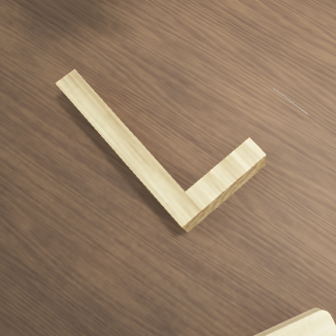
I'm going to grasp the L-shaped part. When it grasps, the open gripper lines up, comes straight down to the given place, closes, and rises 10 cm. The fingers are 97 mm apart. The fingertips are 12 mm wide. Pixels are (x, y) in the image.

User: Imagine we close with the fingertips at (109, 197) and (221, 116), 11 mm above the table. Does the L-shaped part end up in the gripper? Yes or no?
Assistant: Yes
